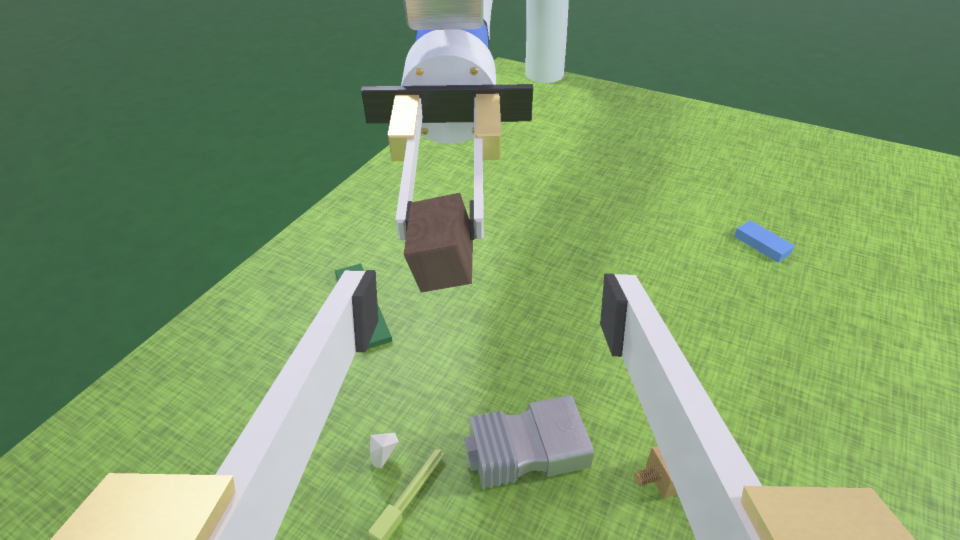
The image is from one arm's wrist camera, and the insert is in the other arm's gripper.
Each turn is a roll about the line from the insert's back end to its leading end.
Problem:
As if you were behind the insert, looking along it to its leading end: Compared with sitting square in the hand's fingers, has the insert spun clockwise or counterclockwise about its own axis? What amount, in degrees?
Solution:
14 degrees clockwise
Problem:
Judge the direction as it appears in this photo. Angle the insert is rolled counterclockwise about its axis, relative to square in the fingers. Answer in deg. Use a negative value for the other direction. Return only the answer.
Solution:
14
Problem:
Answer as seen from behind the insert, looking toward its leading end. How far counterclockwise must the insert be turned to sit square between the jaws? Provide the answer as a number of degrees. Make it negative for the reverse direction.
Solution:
14
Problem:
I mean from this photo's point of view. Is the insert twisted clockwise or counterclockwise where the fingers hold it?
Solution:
counterclockwise
